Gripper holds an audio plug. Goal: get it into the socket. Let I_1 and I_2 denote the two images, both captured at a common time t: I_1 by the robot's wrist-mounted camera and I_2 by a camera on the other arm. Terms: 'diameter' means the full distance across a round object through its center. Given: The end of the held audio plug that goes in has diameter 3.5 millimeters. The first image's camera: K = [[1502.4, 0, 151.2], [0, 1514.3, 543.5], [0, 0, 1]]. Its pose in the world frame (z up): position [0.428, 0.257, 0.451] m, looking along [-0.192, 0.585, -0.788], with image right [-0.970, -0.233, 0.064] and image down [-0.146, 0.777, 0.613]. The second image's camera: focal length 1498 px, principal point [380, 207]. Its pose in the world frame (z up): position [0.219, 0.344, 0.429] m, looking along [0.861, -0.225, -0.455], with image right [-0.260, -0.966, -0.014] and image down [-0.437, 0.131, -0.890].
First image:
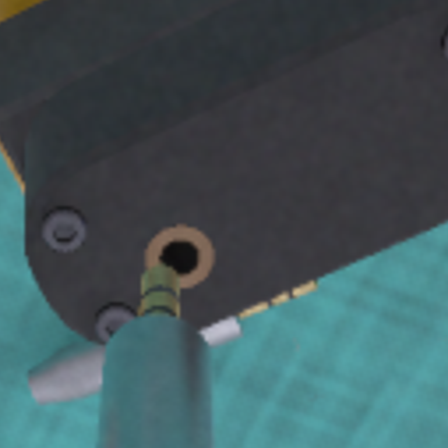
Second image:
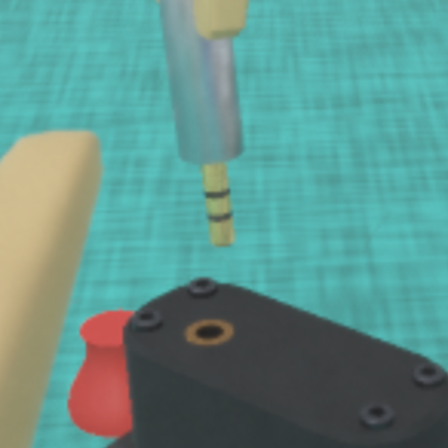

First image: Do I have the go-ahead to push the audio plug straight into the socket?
Not yet. Tilt the audio plug's rear end 5° right, pivoting on its tip. Shift the audio plug 2 mm right and 4 mm away from the camera. Then guide it straight in.
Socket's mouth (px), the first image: [179, 257]
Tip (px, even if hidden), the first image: [161, 279]
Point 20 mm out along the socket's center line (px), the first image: [197, 363]
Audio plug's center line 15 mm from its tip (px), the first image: [157, 368]
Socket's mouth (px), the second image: [209, 332]
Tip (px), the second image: [223, 243]
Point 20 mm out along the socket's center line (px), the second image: [199, 208]
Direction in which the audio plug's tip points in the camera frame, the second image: [0.07, 0.92, 0.39]
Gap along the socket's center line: 12 mm
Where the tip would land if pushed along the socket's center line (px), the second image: [228, 316]
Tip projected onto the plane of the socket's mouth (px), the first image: [152, 220]
